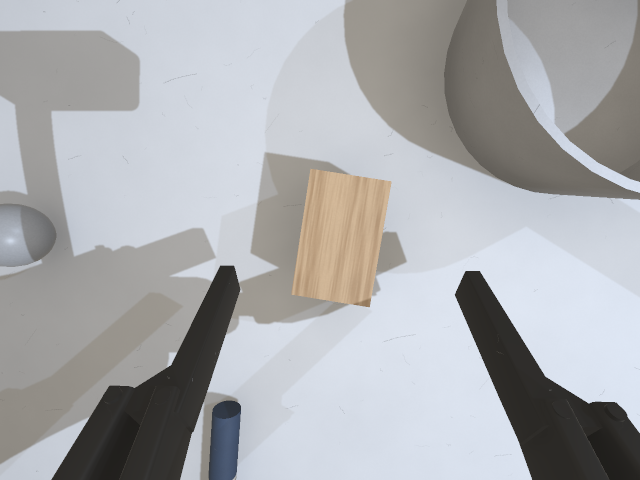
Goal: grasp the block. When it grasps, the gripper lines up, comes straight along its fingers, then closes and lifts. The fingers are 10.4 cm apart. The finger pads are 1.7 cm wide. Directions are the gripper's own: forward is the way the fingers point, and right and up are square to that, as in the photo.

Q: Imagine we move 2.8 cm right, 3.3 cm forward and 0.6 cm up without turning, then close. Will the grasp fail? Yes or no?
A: Yes

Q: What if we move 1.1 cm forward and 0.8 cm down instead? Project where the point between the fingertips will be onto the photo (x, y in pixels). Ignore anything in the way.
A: [345, 276]

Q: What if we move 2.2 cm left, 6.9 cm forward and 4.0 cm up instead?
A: [307, 141]

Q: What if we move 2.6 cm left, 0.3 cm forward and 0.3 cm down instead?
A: [293, 279]
